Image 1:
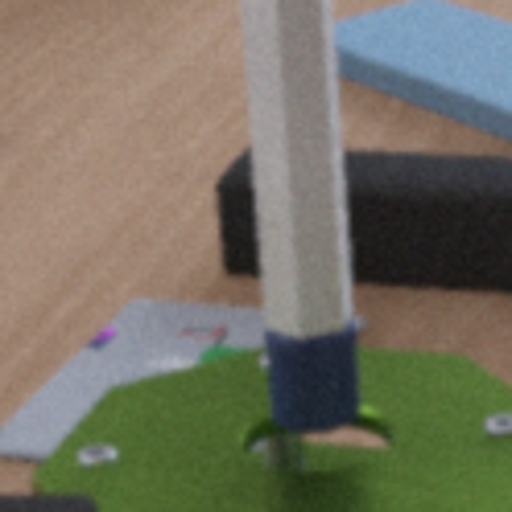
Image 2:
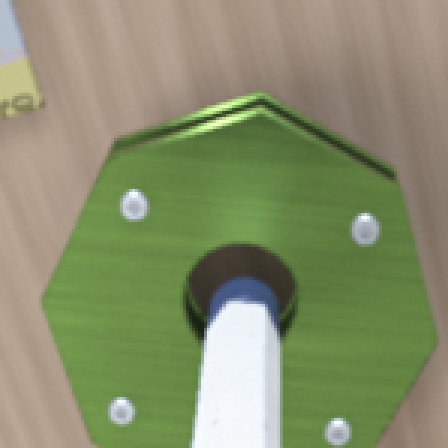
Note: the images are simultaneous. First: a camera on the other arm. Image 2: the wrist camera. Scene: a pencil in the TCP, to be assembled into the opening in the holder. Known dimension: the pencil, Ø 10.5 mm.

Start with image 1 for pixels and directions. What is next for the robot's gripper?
It's lined up and straight, so guide it straight in.
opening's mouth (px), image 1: [316, 436]
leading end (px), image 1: [316, 418]
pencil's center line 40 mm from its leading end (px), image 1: [293, 95]
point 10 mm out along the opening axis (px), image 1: [310, 359]
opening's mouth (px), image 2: [240, 302]
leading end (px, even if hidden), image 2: [244, 310]
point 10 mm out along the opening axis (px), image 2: [239, 320]
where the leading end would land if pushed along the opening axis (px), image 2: [244, 305]
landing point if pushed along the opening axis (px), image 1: [318, 439]
